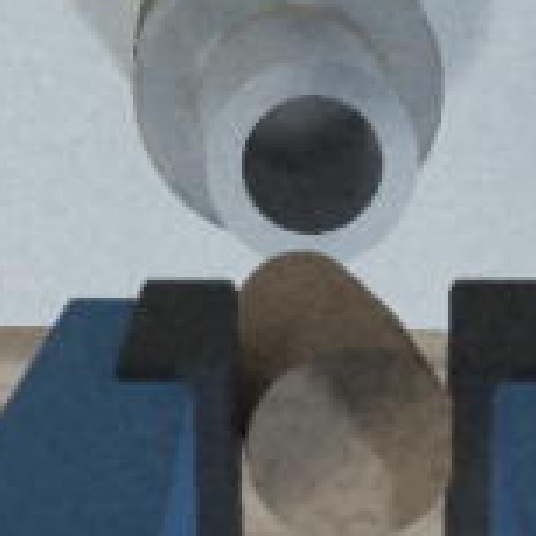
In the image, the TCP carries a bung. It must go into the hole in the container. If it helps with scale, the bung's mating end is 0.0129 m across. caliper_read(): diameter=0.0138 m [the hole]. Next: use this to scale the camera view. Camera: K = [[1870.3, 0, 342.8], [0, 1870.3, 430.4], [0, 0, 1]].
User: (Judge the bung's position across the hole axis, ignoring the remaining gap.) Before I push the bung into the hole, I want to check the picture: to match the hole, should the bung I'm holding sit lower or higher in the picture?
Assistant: higher
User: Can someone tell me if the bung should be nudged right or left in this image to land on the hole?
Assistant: It should be nudged right.
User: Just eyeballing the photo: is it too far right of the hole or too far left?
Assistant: It's too far left.
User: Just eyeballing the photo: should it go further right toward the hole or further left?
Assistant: It should go further right.
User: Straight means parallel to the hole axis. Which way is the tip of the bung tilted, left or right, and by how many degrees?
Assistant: Left, 4 degrees
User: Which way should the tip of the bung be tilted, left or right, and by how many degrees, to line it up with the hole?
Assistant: Right, 4 degrees
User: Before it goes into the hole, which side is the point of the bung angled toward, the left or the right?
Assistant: It's angled toward the left.
